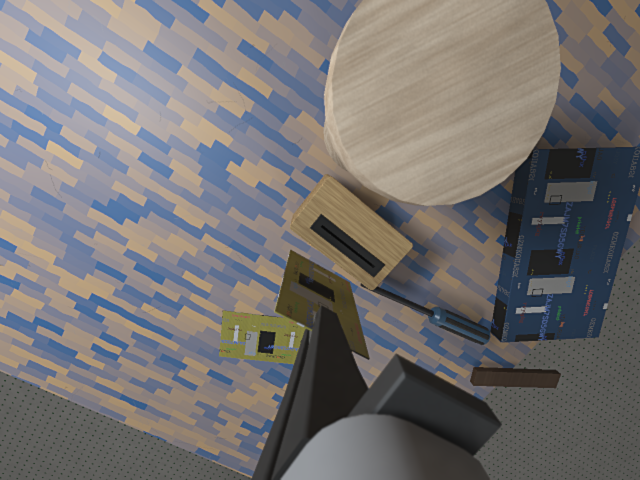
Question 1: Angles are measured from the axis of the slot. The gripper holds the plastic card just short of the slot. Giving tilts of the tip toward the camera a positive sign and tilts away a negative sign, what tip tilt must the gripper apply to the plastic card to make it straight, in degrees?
-2°

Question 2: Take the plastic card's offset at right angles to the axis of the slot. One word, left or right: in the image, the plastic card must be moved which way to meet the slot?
right

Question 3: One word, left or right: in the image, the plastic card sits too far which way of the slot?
left

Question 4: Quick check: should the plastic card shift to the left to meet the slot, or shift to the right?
It should shift to the right.

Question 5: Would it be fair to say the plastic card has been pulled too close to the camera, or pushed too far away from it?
pushed

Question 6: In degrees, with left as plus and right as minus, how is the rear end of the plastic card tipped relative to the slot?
+2°

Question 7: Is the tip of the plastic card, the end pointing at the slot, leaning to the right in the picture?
Yes

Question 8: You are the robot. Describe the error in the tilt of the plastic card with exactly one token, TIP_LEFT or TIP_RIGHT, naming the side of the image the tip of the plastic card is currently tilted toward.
TIP_RIGHT

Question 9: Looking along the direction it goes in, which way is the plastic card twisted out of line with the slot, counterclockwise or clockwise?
It's twisted 8° counterclockwise out of line.
